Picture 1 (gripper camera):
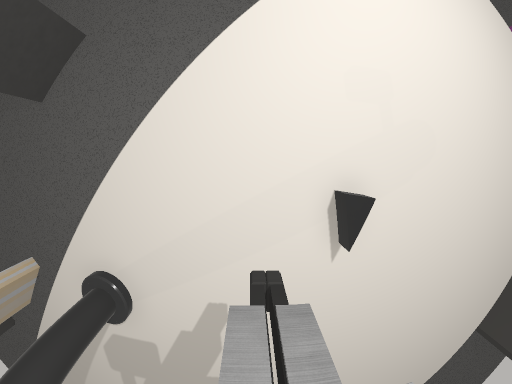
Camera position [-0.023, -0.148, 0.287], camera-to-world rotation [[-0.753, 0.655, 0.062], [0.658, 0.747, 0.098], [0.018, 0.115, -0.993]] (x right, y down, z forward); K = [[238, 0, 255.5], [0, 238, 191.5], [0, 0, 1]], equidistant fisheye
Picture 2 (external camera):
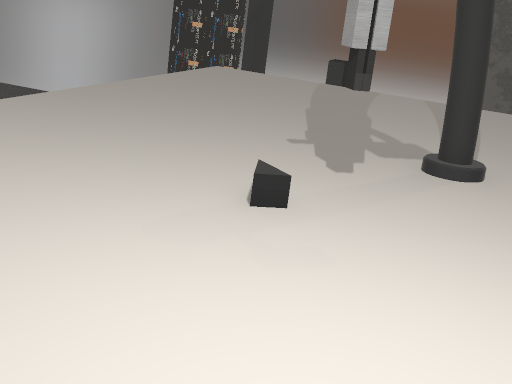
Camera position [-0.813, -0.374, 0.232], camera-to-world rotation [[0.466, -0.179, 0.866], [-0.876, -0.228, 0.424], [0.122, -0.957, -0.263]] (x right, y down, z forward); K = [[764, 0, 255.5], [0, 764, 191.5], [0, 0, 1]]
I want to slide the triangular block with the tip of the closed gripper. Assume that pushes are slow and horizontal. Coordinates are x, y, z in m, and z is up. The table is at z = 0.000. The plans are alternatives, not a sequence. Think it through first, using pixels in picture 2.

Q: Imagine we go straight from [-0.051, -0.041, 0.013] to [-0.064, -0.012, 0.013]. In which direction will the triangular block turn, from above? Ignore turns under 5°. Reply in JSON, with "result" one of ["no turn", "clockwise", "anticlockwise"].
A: Center of mass: [265, 185]
Path: [288, 189] to [260, 185]
Looking along the push, its line passes 0.017 m right of the center of mass.
Pushing on the right turns it counterclockwise.
Answer: {"result": "anticlockwise"}

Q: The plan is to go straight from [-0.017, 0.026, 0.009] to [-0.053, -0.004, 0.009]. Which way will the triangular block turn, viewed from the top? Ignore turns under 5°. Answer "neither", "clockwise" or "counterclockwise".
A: Center of mass: [265, 185]
Path: [249, 174] to [258, 185]
The line of the push goes through the center of mass.
That leaves almost no lever to turn it.
Answer: neither

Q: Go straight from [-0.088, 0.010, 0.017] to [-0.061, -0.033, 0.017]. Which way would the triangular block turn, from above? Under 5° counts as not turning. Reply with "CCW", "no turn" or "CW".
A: Center of mass: [265, 185]
Path: [233, 181] to [278, 185]
Looking along the push, its line passes 0.010 m left of the center of mass.
Pushing on the left turns it clockwise.
Answer: CW

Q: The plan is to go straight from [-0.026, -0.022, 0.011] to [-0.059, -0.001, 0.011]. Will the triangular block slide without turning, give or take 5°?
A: Center of mass: [265, 185]
Path: [282, 183] to [253, 184]
Looking along the push, its line passes 0.030 m right of the center of mass.
Pushing on the right turns it counterclockwise.
Answer: No

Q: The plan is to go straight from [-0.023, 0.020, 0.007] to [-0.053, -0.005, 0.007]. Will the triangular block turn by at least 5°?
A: Center of mass: [265, 185]
Path: [251, 178] to [258, 187]
The line of the push goes through the center of mass.
That leaves almost no lever to turn it.
Answer: No.
